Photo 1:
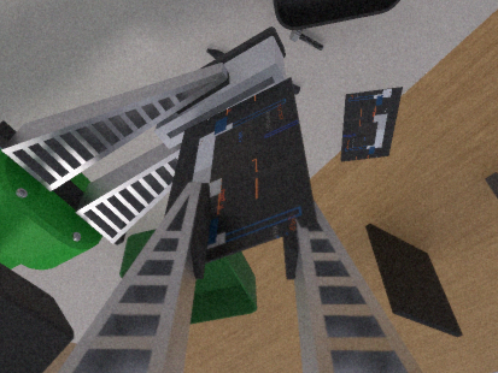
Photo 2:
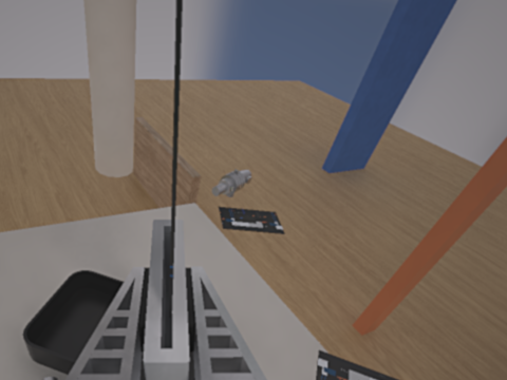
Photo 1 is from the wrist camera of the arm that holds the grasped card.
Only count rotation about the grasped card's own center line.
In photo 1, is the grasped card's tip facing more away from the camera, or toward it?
away
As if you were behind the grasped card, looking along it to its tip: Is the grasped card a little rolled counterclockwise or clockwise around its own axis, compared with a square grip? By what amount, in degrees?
28.3 degrees counterclockwise
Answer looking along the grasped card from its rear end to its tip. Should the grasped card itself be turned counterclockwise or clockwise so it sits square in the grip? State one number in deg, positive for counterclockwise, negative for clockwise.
-28.3
